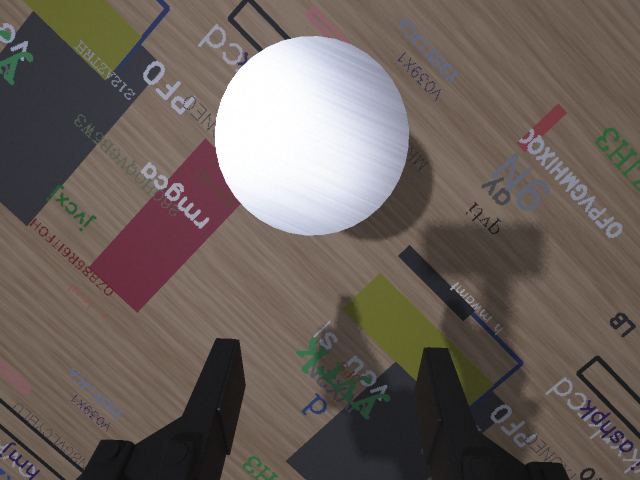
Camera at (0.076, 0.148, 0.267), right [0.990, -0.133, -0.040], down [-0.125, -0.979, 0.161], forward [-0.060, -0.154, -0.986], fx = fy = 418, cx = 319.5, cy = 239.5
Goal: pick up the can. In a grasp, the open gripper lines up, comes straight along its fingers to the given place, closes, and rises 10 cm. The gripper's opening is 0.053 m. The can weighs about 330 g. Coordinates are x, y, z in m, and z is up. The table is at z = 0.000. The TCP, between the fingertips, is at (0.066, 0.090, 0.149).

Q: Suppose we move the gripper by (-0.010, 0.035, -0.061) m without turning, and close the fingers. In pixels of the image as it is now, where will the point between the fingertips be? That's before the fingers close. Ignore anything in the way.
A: (299, 229)

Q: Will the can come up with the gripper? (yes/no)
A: no

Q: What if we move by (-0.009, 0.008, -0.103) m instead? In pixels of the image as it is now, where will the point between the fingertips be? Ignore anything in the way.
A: (315, 267)

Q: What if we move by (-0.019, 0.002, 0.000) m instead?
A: (266, 368)

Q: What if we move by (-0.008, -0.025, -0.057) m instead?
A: (322, 363)

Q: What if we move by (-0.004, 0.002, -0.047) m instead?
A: (321, 311)
